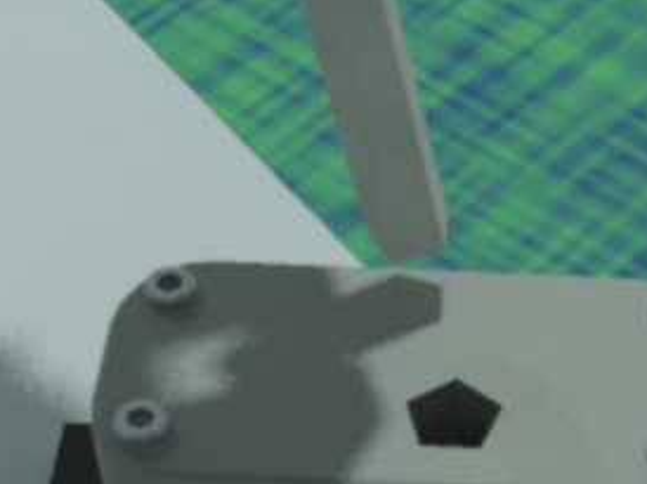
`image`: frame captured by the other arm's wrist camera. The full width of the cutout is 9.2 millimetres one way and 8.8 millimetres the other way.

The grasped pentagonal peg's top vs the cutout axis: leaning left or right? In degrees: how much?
left, 8.8°
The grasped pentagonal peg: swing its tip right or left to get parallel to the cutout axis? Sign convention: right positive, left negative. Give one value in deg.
-8.8
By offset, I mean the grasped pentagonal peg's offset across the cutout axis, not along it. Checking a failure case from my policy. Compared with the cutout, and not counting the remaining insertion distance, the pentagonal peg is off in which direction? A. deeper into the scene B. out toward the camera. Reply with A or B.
A
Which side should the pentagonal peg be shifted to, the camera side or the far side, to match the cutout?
The camera side, 15.4 mm.
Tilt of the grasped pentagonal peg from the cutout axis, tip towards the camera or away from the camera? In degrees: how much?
away, 4.0°
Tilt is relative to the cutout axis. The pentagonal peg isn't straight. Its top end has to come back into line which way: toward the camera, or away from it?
away
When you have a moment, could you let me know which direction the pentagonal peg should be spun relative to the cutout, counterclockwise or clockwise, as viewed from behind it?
Clockwise
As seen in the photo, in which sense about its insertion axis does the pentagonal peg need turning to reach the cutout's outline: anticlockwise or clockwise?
clockwise
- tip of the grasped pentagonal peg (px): [411, 233]
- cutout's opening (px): [453, 415]
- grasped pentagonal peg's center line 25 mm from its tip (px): [359, 36]
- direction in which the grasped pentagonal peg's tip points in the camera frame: [0.15, 0.56, 0.81]
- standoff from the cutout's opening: 8.7 mm
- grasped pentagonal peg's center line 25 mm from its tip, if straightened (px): [403, 19]
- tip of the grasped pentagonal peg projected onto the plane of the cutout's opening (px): [413, 299]
